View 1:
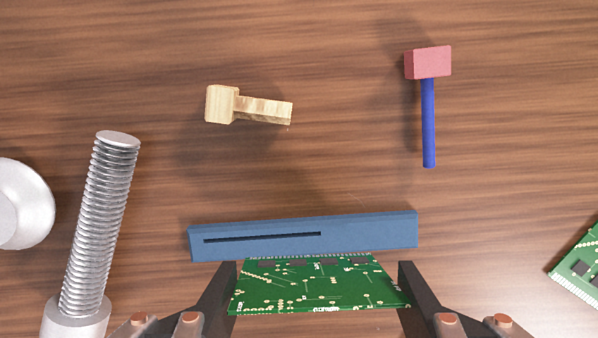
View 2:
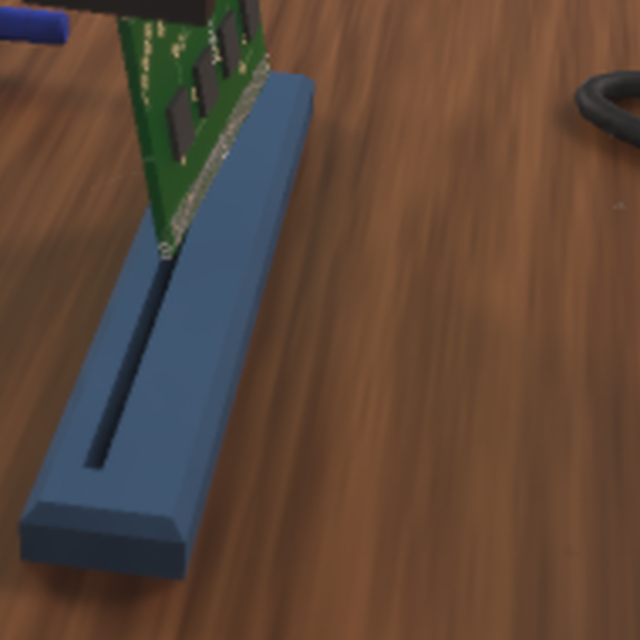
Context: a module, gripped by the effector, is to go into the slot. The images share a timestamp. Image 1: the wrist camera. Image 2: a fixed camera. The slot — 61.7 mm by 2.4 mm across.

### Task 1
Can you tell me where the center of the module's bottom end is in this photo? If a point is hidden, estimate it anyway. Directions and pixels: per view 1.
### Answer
(308, 256)
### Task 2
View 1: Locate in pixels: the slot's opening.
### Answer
(261, 237)
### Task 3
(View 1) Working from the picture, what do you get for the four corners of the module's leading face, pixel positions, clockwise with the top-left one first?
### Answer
(247, 257), (367, 252), (367, 255), (247, 260)
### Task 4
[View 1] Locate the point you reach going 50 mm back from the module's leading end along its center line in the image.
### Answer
(317, 296)
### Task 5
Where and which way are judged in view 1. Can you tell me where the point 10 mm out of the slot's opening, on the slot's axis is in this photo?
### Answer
(259, 245)
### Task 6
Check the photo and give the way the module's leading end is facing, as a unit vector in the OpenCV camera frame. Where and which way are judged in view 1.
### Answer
[-0.04, -0.05, 1.00]
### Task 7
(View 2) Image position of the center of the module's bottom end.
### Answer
(220, 157)
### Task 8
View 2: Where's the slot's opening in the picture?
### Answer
(145, 325)
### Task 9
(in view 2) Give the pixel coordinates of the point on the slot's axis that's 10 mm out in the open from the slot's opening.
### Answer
(145, 261)
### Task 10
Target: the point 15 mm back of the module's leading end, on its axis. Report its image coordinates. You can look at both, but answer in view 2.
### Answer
(204, 57)
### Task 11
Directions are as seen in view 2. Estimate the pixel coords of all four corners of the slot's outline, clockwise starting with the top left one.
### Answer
(179, 210), (195, 212), (102, 468), (82, 466)
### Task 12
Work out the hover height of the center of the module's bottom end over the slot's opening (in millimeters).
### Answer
13.4 mm
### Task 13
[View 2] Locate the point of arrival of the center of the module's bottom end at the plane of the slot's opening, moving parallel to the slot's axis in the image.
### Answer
(217, 239)
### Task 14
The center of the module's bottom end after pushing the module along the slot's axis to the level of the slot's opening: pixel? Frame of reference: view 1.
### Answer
(307, 244)
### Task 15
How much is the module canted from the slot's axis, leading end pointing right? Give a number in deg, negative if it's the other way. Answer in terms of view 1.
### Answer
-1.7
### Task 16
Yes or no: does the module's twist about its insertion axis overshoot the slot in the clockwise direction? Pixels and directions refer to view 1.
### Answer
Yes
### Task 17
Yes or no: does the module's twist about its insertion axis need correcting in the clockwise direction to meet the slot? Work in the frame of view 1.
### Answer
No
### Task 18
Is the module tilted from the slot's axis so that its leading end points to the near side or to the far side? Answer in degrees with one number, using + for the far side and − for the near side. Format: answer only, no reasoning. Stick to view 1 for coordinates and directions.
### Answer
11.5
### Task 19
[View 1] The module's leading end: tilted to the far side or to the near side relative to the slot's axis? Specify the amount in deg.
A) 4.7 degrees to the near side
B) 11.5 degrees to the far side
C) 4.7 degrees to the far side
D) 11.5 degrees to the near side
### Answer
B
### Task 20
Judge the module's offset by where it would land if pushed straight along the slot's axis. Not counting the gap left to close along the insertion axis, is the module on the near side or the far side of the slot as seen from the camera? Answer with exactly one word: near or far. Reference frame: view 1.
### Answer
far
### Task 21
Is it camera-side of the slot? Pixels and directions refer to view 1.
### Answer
No.
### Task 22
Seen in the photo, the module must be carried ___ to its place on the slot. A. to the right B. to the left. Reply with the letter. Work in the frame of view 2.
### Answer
B
